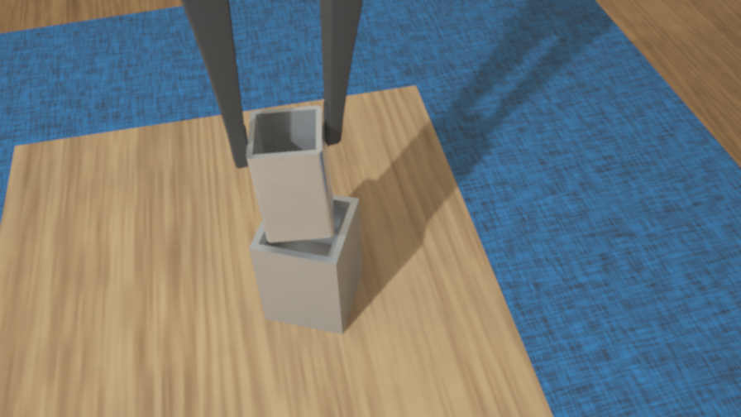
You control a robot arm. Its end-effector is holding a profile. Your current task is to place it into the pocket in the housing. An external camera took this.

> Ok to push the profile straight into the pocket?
Not yet. Roll the profile 17° clockwise, as seen from its upper end. Move the profile 2 mm right and 2 mm away from the camera. Then slide it straight in.
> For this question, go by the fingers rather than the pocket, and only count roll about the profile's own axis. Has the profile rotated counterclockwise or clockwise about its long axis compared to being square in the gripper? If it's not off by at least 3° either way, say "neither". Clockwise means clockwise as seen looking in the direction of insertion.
Clockwise
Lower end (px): (300, 215)
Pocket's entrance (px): (305, 222)
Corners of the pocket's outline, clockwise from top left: (285, 194), (345, 204), (327, 253), (264, 241)
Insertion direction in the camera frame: [0.02, 0.67, 0.74]
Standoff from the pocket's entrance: 8 mm
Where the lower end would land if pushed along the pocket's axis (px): (302, 226)
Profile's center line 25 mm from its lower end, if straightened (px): (295, 176)
